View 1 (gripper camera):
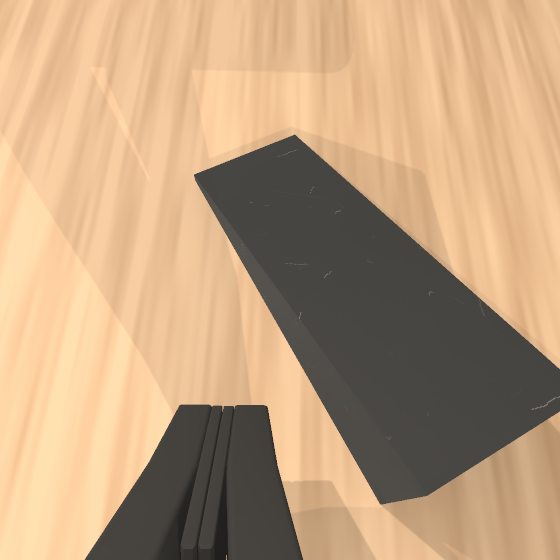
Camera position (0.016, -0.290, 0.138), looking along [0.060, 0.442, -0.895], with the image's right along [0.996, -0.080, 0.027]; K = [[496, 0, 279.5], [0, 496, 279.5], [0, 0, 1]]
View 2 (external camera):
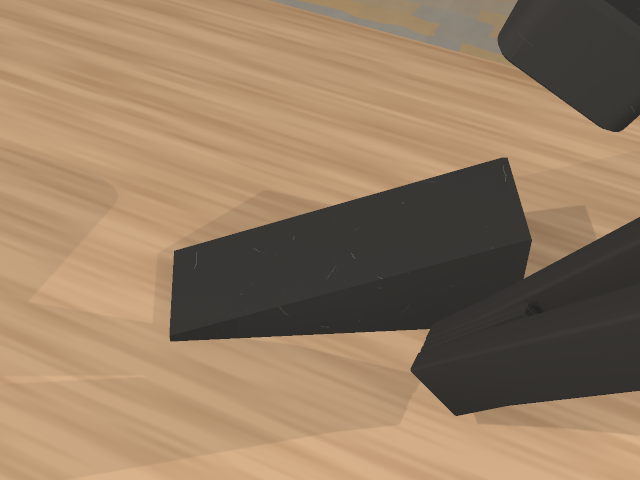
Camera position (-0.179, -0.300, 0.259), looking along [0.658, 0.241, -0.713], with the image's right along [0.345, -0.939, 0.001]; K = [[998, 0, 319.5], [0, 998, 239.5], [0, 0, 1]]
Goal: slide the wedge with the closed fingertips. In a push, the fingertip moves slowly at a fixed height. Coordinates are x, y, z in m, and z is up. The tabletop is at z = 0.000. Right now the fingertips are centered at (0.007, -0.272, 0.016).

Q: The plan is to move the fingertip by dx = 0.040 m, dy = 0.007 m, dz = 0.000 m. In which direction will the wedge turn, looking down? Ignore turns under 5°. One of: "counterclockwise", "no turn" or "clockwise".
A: counterclockwise
